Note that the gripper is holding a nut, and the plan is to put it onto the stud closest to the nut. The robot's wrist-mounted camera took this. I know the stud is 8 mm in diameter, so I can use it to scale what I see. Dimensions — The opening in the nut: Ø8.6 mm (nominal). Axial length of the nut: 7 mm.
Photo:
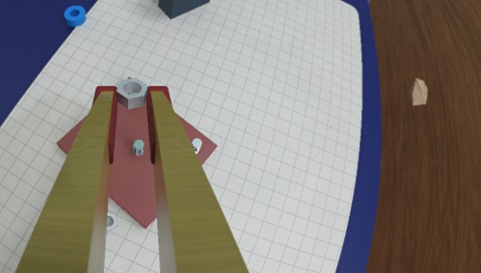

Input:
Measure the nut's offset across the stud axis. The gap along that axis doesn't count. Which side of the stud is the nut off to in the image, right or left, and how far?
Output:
Left, 4.9 mm
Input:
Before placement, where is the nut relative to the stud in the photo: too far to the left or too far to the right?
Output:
It's too far to the left.
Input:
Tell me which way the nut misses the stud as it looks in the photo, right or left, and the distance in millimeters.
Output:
Left, 4.9 millimeters
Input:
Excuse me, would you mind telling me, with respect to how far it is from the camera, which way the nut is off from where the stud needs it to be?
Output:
Too near the camera
